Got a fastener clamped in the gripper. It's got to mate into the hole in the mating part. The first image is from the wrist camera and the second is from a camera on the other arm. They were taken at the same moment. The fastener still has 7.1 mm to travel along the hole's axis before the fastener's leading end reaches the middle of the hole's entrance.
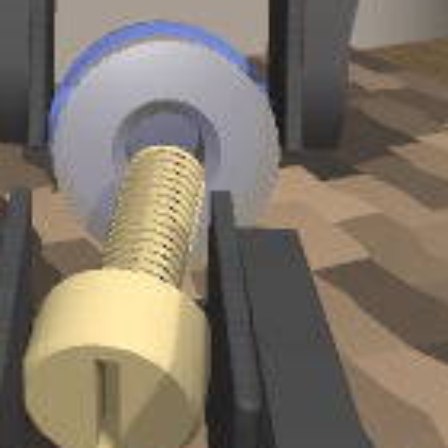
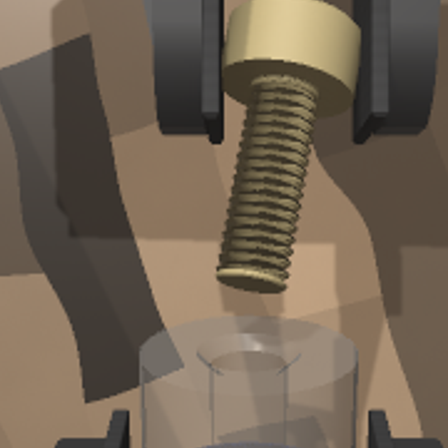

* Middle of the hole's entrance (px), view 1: [166, 153]
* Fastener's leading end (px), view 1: [166, 175]
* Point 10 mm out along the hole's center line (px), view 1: [169, 166]
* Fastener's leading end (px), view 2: [250, 284]
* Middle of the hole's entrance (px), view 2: [248, 351]
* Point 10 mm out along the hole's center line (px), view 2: [248, 261]
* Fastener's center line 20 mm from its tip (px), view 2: [281, 109]
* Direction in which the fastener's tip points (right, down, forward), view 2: [-0.17, 0.96, -0.21]
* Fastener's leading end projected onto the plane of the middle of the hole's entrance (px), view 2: [250, 347]
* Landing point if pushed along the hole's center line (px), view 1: [164, 165]

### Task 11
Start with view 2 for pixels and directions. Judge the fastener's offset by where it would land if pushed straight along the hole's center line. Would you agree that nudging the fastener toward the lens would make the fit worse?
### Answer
No

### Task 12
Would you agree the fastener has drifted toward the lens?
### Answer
No

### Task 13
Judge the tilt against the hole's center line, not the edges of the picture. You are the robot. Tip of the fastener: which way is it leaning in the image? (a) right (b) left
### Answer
b

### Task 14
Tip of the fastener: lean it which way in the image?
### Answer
Right

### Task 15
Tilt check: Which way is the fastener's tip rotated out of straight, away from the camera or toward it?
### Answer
The tip is rotated 30.7° toward the camera.

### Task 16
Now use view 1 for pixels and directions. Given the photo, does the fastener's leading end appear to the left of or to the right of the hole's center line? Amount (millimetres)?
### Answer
0.2 mm left
